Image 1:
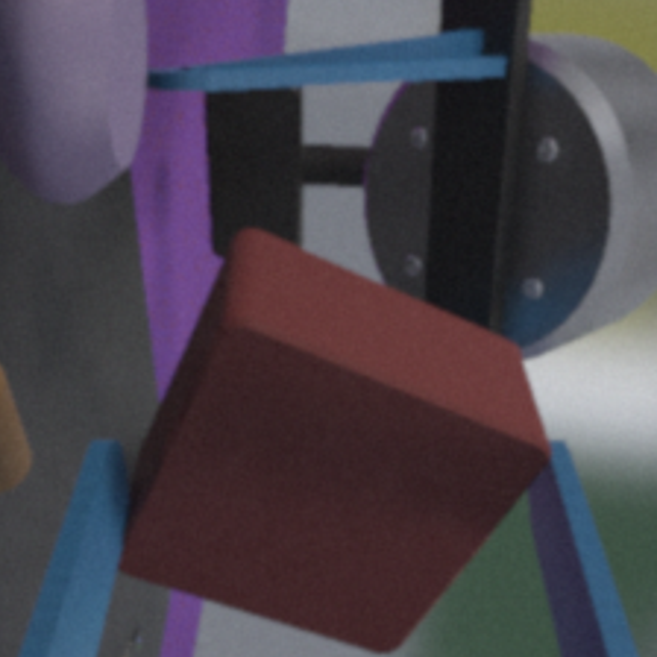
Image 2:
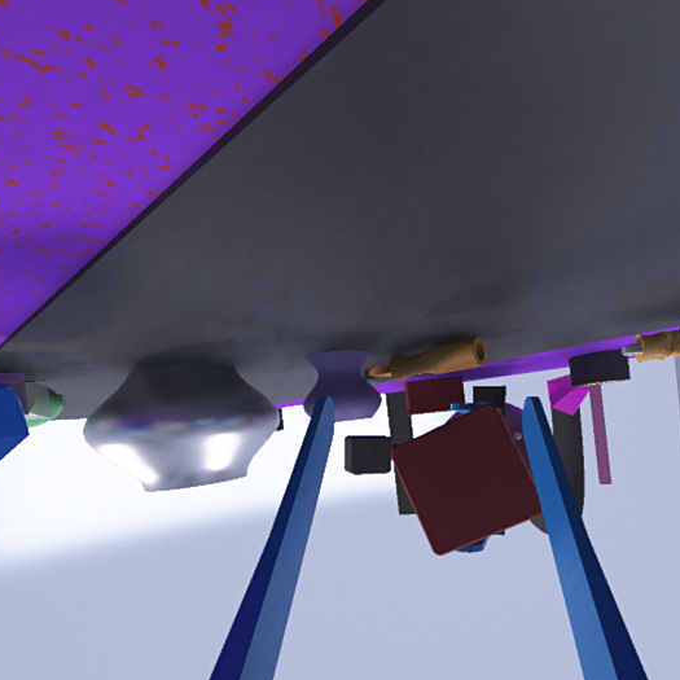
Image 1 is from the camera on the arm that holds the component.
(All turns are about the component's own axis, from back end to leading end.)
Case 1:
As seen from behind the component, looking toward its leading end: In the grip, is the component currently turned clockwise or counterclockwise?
clockwise
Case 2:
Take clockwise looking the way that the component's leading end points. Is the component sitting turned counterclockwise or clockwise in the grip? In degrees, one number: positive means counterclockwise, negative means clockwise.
-26
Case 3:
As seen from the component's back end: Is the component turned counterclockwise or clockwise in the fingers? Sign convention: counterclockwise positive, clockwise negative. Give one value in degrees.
-26
